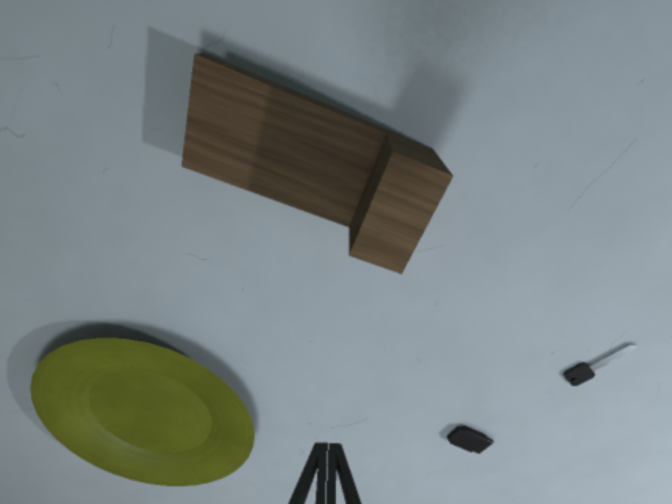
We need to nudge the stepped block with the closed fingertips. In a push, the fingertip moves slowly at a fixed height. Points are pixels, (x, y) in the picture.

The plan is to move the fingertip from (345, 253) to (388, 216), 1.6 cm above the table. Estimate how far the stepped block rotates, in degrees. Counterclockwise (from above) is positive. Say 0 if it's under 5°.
18
